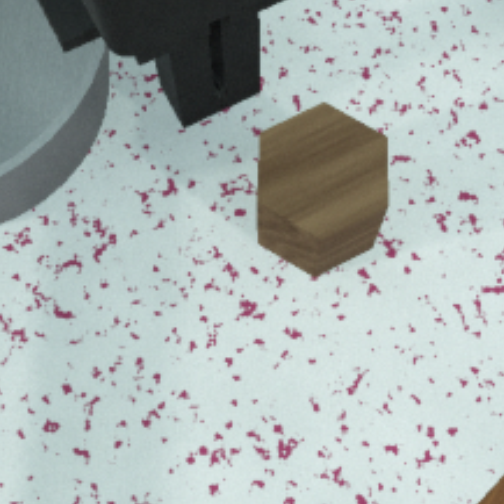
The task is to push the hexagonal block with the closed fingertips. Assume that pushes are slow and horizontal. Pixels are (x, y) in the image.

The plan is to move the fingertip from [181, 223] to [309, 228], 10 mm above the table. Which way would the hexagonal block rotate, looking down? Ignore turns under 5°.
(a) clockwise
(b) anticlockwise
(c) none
b
